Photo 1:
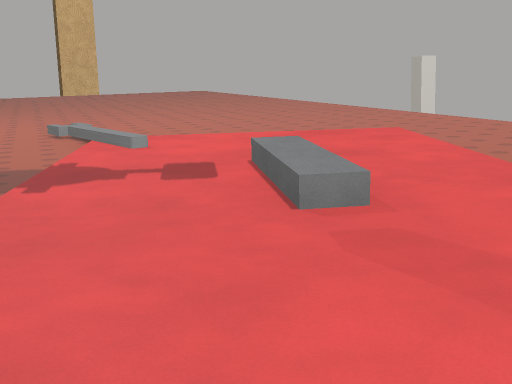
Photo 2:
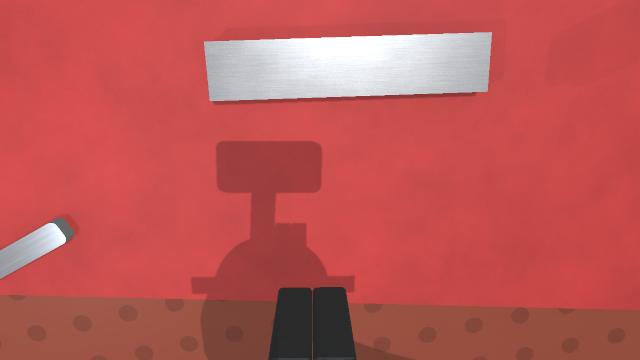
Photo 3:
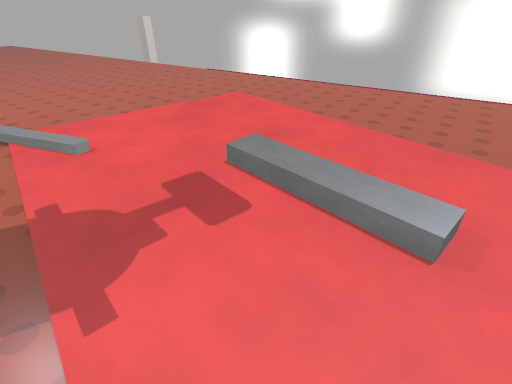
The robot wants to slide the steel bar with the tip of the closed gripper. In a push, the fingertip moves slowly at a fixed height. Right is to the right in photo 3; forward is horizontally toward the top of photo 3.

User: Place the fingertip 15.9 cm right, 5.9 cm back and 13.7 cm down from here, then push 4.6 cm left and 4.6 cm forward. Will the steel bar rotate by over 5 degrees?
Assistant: No
